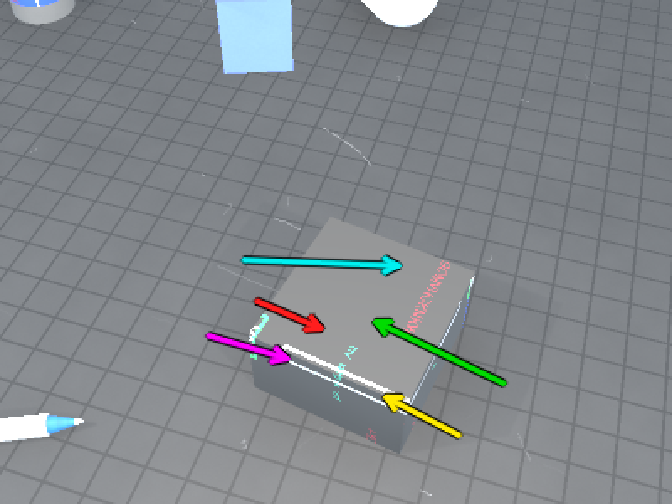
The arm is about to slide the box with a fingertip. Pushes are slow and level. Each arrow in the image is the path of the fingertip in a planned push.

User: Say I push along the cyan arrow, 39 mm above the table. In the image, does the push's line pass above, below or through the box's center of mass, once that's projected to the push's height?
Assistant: Above it

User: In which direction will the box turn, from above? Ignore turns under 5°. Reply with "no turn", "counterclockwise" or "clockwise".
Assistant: clockwise
